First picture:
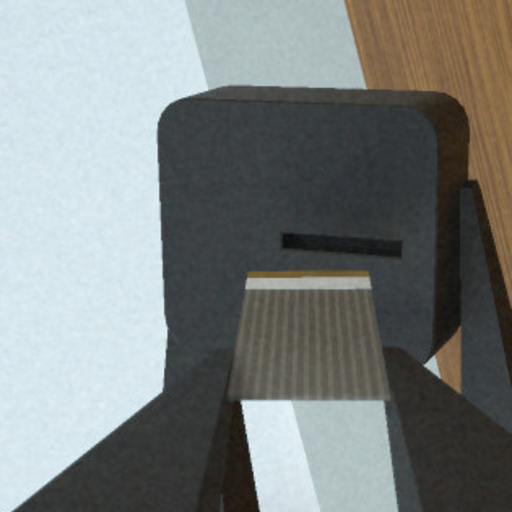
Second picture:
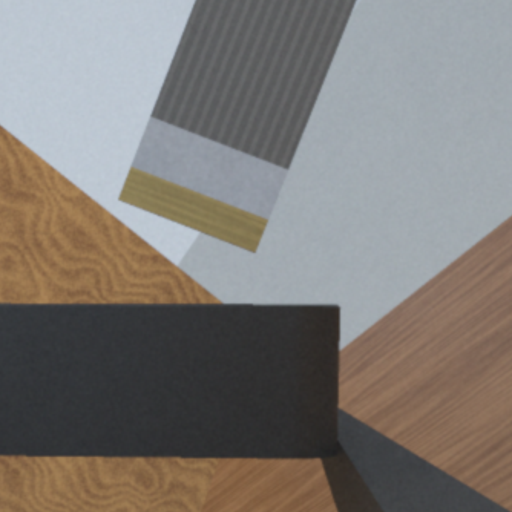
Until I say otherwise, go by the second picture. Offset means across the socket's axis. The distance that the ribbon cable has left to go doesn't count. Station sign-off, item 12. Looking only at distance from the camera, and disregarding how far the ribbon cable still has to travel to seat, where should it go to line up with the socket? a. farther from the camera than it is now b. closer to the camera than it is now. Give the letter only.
a
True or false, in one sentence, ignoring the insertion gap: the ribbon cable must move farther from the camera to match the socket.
True, it must move farther from the camera.
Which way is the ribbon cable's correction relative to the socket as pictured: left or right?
Right
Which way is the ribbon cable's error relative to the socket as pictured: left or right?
Left
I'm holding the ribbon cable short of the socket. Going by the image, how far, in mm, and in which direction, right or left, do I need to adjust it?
1.5 mm, right
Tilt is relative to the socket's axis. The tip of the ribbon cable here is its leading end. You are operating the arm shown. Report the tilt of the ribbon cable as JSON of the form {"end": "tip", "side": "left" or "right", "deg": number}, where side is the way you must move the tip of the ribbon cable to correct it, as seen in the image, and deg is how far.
{"end": "tip", "side": "right", "deg": 21}
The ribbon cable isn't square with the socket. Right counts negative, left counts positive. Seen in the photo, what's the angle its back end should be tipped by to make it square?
21°
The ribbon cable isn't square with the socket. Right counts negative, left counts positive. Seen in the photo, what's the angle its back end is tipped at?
-21°
